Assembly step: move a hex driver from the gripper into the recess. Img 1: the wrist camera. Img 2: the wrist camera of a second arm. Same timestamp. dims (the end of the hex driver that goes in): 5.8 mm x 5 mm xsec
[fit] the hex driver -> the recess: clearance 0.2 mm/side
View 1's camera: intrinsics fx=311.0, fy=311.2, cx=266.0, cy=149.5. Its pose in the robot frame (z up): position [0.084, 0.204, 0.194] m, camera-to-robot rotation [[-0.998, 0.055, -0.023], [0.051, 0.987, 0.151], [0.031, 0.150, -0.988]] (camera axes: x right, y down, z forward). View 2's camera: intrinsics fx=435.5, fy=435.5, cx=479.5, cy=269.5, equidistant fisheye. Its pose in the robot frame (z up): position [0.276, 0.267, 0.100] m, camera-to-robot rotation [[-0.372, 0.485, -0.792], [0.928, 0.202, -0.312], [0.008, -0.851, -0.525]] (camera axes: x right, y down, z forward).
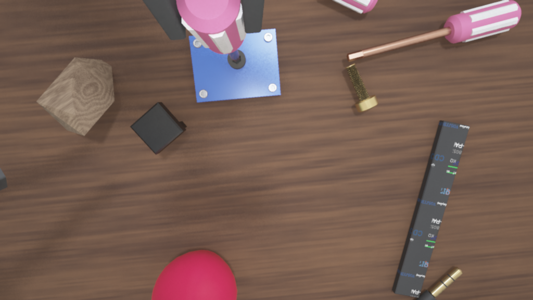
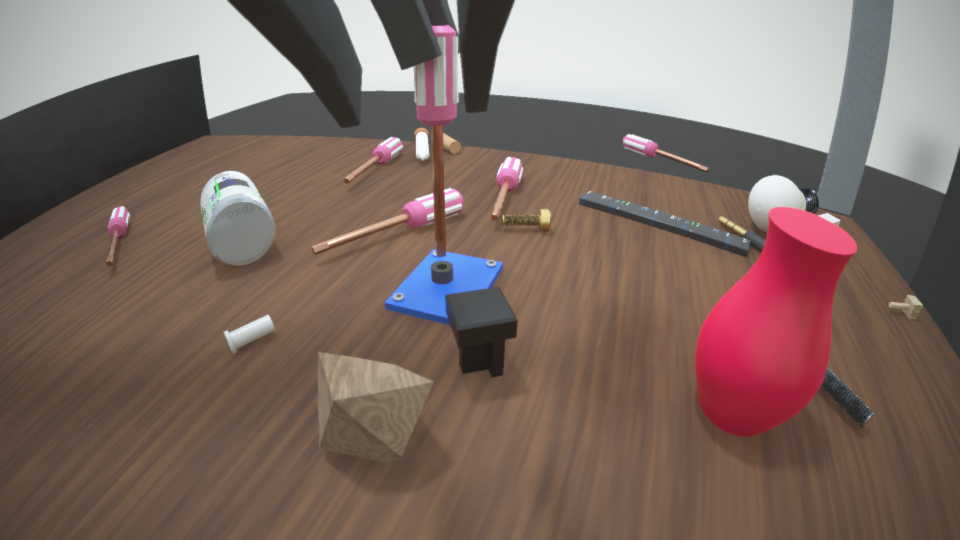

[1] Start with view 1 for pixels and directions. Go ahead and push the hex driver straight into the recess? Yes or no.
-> Yes. It's lined up and straight, so slide it straight in.
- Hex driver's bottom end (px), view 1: [235, 57]
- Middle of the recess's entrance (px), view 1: [236, 58]
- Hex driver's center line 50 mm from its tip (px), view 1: [228, 42]
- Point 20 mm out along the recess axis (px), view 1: [234, 54]
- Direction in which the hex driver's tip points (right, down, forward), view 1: [-0.03, -0.15, 0.99]
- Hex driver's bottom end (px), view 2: [441, 255]
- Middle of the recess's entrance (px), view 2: [441, 266]
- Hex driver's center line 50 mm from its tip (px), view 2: [438, 165]
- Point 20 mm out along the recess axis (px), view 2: [440, 233]
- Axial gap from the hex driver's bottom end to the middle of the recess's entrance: 6.8 mm
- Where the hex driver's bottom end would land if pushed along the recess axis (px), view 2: [441, 266]
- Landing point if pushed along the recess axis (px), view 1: [236, 58]
